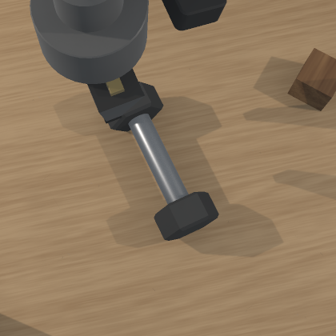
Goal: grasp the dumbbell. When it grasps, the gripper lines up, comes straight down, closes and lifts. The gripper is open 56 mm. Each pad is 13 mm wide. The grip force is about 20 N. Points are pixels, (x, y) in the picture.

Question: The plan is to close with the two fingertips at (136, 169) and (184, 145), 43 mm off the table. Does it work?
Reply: No
